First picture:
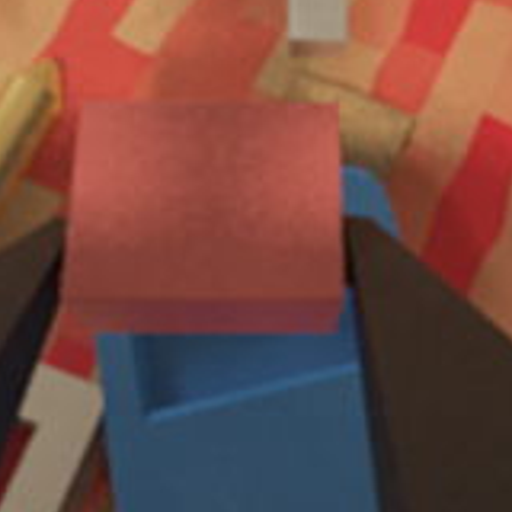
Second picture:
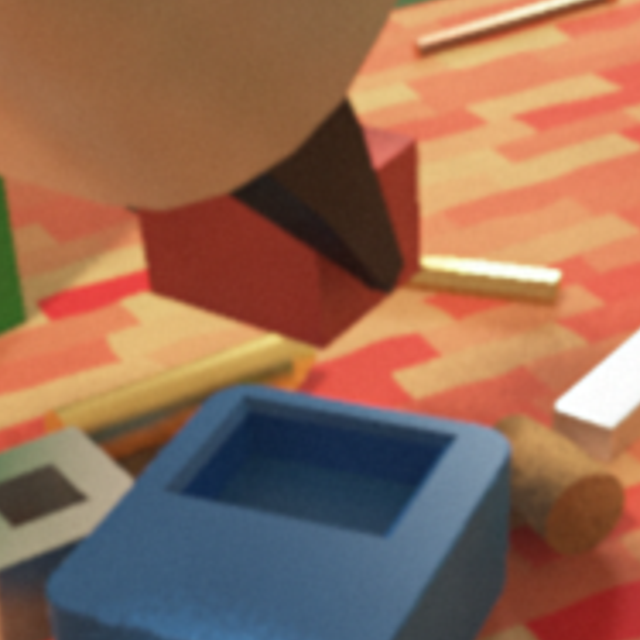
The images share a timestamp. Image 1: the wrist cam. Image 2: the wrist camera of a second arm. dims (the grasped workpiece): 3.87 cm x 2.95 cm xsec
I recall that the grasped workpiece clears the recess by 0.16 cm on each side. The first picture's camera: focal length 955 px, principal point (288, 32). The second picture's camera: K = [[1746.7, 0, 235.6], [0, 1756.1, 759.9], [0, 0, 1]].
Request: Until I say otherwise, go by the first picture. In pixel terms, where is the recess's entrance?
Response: (243, 299)
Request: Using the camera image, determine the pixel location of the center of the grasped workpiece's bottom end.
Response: (214, 242)
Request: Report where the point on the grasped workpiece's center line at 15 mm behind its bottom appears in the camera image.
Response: (210, 215)
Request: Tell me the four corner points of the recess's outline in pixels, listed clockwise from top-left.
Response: (126, 245), (324, 201), (367, 357), (152, 409)
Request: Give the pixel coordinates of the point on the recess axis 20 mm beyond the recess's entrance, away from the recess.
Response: (240, 268)
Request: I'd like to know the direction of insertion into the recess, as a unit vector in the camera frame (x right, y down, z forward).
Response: [-0.01, 0.52, 0.85]
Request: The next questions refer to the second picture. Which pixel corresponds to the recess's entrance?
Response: (312, 462)
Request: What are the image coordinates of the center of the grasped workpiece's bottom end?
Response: (285, 282)
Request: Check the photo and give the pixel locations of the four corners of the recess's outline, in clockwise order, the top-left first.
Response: (249, 402), (445, 438), (382, 530), (176, 487)
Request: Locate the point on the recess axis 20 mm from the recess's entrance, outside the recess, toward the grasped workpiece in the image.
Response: (308, 368)
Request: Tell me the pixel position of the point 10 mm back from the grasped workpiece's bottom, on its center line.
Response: (280, 231)
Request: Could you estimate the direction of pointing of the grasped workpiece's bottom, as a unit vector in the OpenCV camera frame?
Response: [0.10, 0.70, 0.70]
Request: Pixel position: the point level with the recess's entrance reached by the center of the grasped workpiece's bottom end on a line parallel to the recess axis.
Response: (294, 458)
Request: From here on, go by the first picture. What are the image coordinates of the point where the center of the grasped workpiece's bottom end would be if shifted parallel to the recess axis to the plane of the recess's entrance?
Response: (224, 303)
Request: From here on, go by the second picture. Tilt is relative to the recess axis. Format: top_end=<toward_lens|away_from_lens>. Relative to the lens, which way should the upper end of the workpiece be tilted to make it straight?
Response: top_end=away_from_lens
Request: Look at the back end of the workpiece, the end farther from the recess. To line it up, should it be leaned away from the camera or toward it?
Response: Away
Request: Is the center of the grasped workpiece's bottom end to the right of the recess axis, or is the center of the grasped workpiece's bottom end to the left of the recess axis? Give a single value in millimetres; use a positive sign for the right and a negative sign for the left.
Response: -3.4
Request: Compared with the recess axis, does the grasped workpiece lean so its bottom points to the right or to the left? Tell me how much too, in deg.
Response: 2° right
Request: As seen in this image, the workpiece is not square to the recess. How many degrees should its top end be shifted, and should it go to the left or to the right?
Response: 2 degrees, to the right
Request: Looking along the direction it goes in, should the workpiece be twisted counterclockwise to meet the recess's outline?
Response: Yes.
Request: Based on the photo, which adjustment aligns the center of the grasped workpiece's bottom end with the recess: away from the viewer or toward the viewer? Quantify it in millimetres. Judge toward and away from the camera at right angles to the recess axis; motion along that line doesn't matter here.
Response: 1.8 mm toward
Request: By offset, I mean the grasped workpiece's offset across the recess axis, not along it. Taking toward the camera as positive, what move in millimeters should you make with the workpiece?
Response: 1.8 mm
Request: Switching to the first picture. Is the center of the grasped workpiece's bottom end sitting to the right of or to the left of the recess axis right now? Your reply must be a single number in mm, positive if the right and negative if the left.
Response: -3.9
